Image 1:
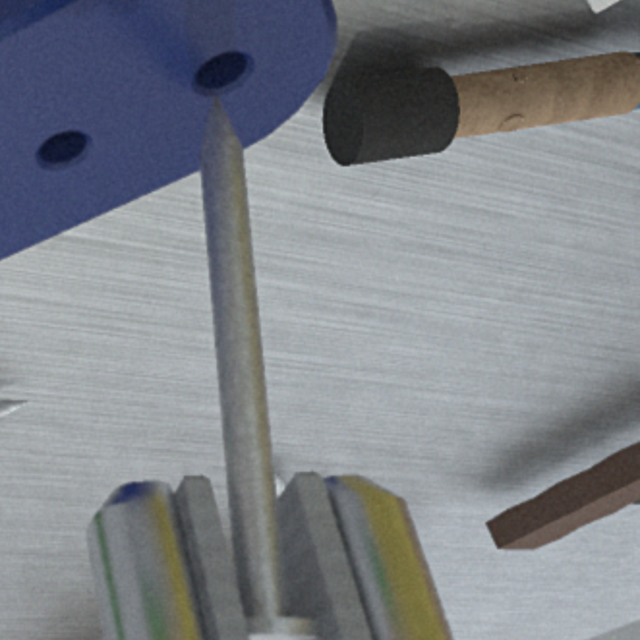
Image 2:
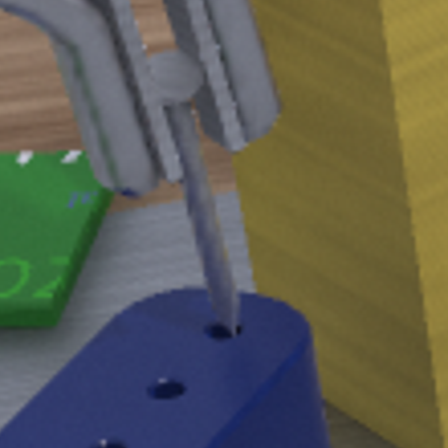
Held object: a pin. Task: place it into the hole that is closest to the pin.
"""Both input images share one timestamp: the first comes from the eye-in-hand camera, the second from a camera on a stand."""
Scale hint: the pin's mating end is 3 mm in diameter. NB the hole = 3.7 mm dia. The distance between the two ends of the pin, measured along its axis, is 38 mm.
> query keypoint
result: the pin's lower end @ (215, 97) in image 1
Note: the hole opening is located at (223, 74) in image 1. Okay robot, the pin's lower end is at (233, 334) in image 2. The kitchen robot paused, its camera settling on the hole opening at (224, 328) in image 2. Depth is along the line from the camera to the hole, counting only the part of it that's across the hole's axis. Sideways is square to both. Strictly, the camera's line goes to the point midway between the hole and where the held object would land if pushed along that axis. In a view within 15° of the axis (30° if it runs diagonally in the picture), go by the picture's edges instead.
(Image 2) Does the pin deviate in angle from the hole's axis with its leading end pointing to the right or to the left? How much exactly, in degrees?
3 degrees right
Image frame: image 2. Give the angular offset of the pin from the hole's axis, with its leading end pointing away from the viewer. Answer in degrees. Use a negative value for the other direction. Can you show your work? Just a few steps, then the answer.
If it were straight, the pin would be seen about 59° from end-on
It's seen about 43° from end-on
Its rear end leans 59 - 43 = 16° toward the viewer, so its leading end points away from the viewer
Answer: +16
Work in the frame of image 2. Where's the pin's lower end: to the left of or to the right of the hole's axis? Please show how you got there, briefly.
Leading end at (233, 334), hole at (224, 328)
Gap along the axis ≈ 0.2 mm
Pushed straight in, it lands at (234, 336)
Its miss has a component of 8.2 px to the right
Scale that way ≈ 9.31 px/mm
Offset = 8.2 / 9.31 = 0.9 mm
Answer: right
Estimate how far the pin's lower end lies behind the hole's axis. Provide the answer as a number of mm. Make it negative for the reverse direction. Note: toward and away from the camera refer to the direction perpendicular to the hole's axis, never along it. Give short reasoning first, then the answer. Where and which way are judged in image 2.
Image 2: leading end at (233, 334), hole at (224, 328)
Image 1: leading end at (215, 97), hole at (223, 74)
Let g be the gap along the axis, d the offset away from image 2's camera, and s the offset to the right in image 2
s ≈ 0.9 mm
In image 2 it looks -0.8 mm out along the axis: 0.86 g + 0.52 d = -0.8
In image 1 it looks 1.3 mm out along the axis: 0.78 g - 0.37 d + 0.51 s = 1.3
Solving: g = 0.2 mm, d = -1.9 mm
Answer: -1.9
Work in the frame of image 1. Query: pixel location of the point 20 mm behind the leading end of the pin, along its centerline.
(239, 359)
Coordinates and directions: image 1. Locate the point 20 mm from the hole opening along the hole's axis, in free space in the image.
(322, 305)
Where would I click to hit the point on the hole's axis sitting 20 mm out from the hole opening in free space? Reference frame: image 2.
(193, 165)
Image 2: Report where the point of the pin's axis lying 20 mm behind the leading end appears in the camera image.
(200, 204)
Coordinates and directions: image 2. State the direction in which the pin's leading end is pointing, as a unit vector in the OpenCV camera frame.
[0.08, 0.58, 0.81]
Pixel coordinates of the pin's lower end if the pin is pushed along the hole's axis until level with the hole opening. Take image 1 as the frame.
(215, 96)
